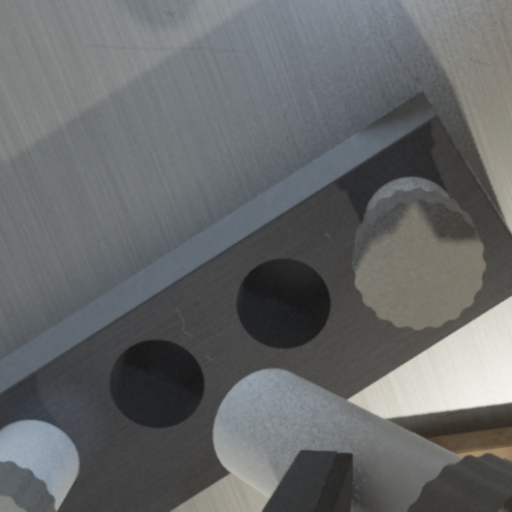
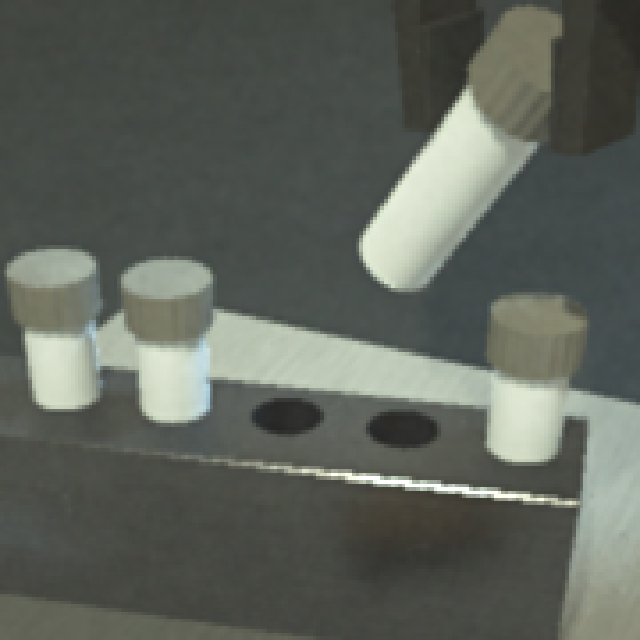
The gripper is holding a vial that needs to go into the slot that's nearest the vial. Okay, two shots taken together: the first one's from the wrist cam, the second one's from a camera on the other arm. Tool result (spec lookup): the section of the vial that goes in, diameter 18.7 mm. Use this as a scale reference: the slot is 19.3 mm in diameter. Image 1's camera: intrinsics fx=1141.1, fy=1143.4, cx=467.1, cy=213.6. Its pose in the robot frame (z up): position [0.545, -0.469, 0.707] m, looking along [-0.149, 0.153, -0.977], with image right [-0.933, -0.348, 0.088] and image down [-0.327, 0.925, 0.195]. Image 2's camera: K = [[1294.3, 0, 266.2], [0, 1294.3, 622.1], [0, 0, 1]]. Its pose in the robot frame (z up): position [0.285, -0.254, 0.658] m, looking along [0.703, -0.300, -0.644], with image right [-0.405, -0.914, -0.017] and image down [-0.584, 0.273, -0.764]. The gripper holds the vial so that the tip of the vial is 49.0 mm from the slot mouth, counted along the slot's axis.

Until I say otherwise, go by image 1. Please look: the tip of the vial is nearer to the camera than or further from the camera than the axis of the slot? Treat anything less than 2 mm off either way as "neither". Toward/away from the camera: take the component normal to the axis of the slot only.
further
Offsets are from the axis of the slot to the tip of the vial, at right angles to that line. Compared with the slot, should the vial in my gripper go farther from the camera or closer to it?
It should go closer to the camera.
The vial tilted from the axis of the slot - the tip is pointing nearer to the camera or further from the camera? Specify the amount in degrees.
further, 10°
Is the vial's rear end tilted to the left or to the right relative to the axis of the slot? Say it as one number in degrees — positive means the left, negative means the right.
-33
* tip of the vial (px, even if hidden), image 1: (261, 422)
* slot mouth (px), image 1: (283, 304)
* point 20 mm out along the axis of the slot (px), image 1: (276, 332)
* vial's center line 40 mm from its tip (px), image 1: (405, 505)
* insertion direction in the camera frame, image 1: [-0.09, -0.19, 0.98]
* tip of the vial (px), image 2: (394, 259)
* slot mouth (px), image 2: (403, 429)
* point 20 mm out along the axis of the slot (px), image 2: (407, 360)
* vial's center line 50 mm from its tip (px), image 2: (508, 108)
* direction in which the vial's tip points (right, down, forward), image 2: [-0.38, 0.38, 0.84]
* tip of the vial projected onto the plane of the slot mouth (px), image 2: (385, 437)
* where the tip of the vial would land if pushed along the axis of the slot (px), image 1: (282, 333)
